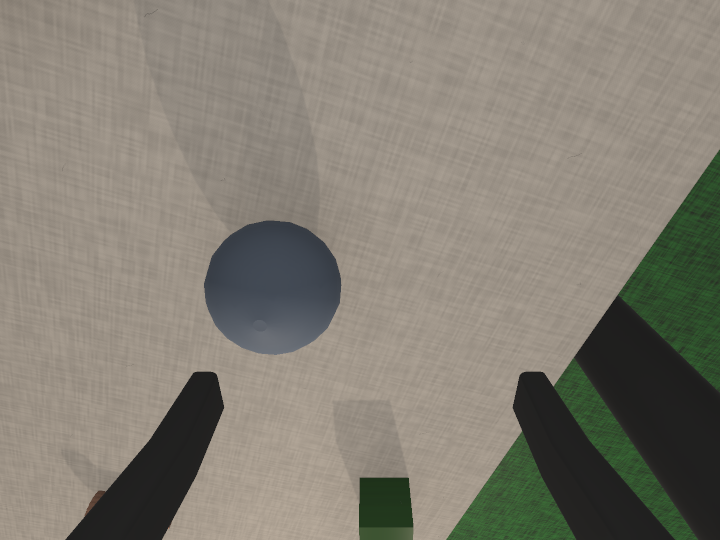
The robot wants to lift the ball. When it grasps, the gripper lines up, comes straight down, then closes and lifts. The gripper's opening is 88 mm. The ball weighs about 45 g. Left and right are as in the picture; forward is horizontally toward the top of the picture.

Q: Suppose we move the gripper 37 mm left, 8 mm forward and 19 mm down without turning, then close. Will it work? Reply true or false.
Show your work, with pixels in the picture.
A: Open fingertips: (122, 332) and (387, 331)
Their height above the table: 57 mm
Way in: clear.
Between the pads: nothing. They close 4 mm short of it.
Answer: false

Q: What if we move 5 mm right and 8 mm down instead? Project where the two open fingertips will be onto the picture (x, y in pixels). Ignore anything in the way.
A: (242, 373) and (522, 373)

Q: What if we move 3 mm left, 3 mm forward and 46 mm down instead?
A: (249, 301) and (472, 300)

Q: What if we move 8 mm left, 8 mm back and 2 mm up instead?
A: (196, 414) and (486, 415)

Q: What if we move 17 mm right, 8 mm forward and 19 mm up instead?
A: (261, 424) and (617, 425)

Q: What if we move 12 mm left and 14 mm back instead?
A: (188, 426) and (468, 427)

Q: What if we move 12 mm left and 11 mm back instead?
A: (187, 416) and (470, 417)
